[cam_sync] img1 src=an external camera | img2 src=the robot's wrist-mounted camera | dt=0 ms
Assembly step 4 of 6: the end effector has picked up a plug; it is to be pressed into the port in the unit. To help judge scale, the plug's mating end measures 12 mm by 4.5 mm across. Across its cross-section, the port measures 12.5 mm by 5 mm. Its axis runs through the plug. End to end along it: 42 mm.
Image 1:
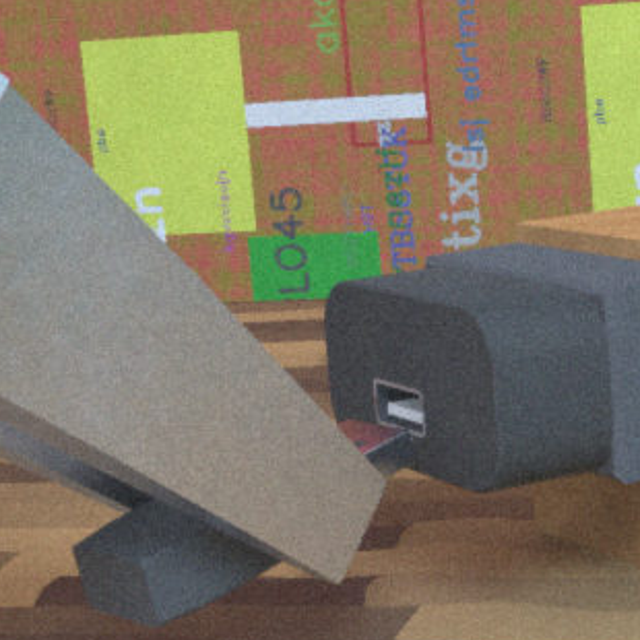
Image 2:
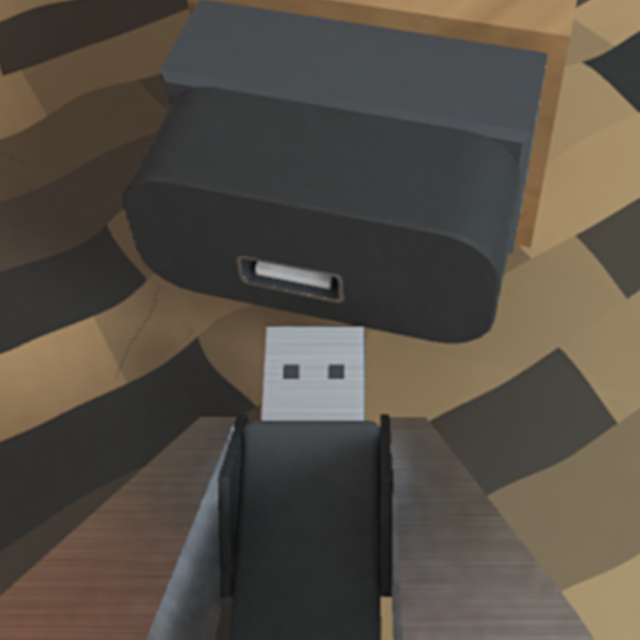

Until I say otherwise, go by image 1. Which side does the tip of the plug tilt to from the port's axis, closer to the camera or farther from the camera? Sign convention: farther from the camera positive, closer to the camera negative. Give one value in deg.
11
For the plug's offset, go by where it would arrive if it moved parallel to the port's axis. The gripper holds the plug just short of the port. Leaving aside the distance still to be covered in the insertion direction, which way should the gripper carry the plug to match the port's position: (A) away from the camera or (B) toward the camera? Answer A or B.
A
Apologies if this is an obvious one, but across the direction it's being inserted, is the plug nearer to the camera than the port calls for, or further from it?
nearer
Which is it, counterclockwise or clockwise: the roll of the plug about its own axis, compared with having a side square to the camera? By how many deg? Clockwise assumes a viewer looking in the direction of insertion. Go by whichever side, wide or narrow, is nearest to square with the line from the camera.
25 deg clockwise
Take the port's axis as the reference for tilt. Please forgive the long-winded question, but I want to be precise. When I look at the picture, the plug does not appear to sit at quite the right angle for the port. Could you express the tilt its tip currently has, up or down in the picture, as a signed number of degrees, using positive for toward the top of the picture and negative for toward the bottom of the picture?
+15°
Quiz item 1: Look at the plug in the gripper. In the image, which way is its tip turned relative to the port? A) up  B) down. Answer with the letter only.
A
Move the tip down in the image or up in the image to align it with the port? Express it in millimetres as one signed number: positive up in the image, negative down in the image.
3.6
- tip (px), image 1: (382, 439)
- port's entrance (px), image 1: (399, 407)
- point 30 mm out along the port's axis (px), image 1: (180, 447)
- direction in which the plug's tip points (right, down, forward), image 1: [0.71, -0.40, 0.58]
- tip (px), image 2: (316, 331)
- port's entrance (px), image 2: (290, 279)
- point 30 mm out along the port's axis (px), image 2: (206, 509)
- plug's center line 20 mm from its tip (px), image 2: (311, 501)
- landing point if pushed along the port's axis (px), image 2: (327, 298)
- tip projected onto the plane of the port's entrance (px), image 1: (417, 433)
